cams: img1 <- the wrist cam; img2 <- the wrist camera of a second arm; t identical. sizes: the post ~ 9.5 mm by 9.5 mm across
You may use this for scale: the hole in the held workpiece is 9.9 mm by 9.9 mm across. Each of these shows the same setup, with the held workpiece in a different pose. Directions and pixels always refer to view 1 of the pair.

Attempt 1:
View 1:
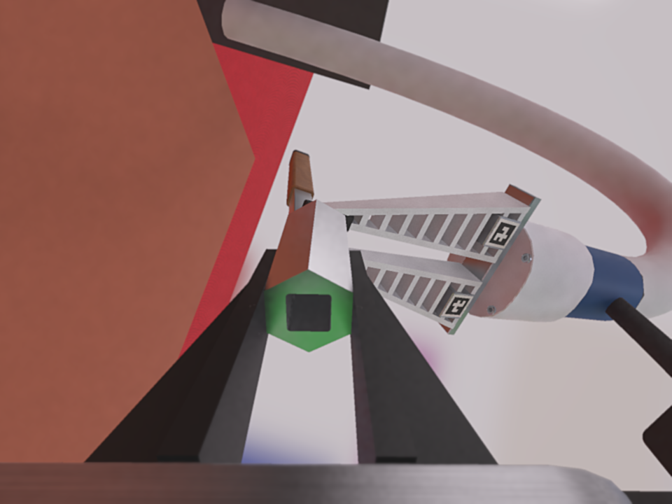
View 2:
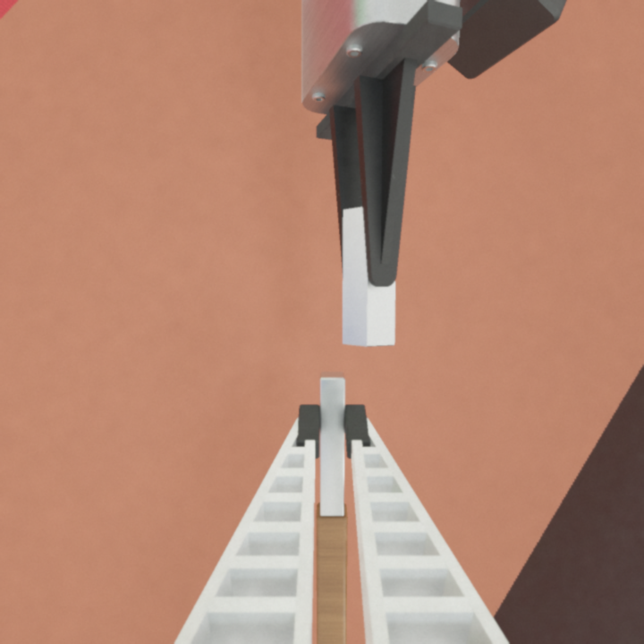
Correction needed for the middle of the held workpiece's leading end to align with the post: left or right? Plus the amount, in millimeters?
left, 5.9 mm

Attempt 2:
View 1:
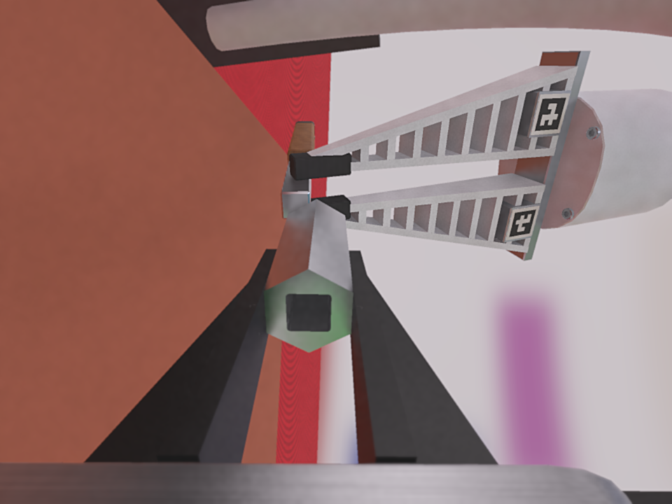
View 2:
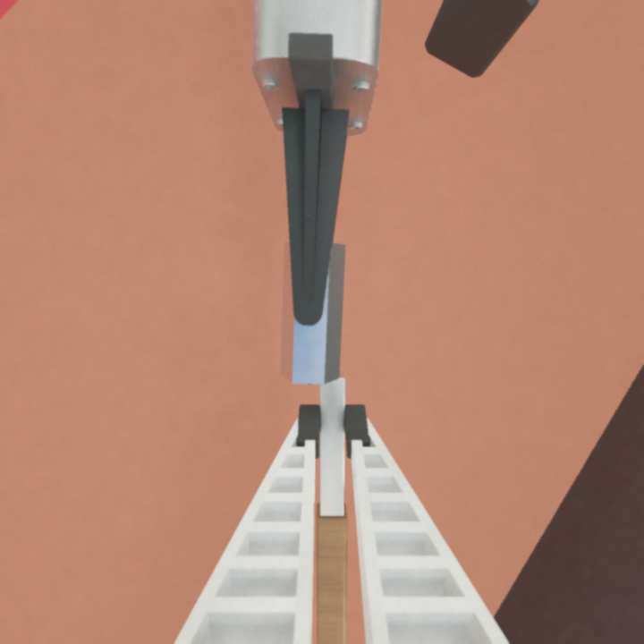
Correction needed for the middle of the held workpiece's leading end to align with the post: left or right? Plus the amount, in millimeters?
left, 7.4 mm

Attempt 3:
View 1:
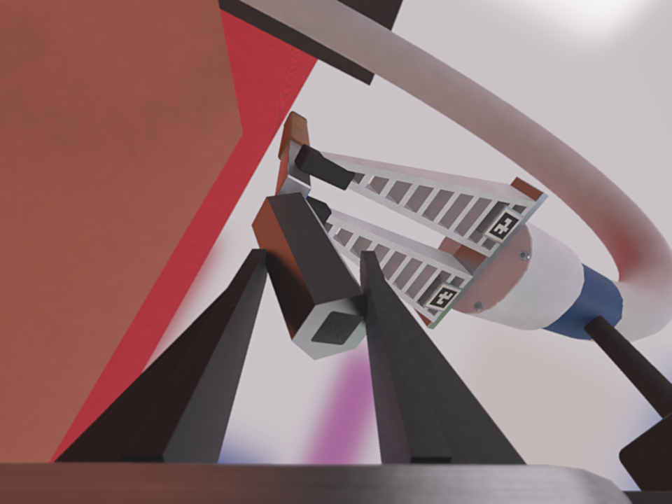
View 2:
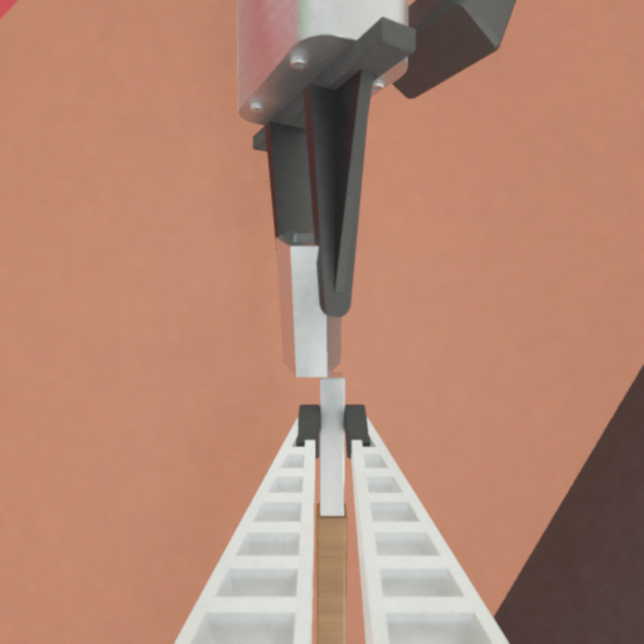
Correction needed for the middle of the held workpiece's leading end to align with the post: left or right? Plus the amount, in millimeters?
right, 2.2 mm

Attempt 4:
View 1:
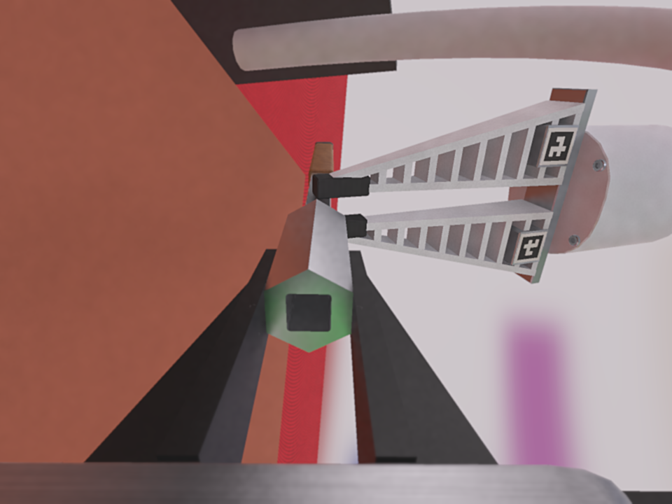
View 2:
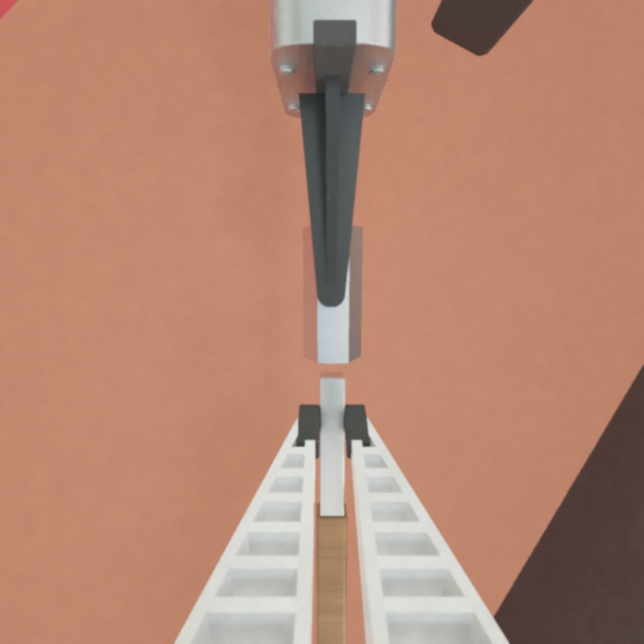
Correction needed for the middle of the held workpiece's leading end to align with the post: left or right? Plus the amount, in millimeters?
0.0 mm

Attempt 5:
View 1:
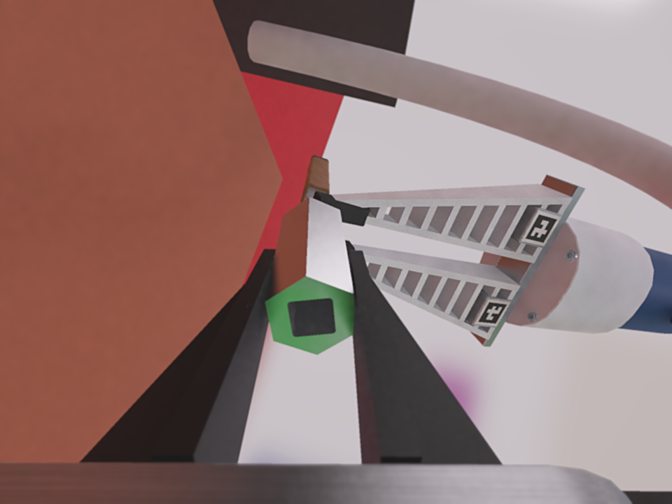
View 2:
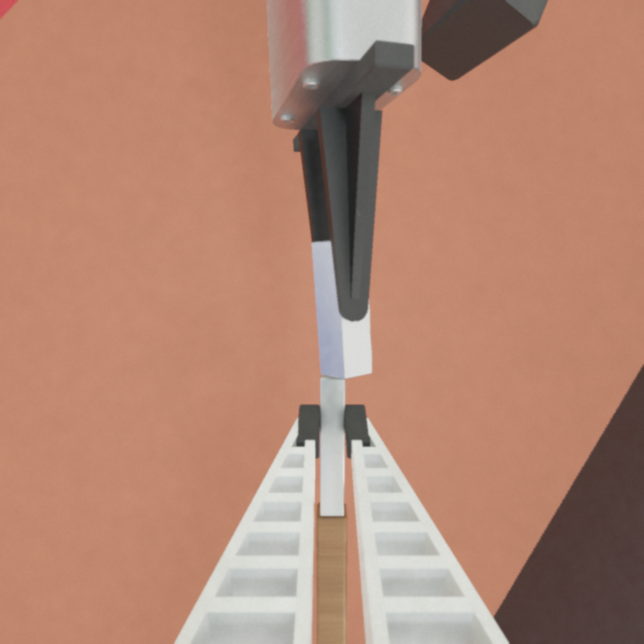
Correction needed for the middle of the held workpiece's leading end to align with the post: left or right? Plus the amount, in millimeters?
left, 0.5 mm
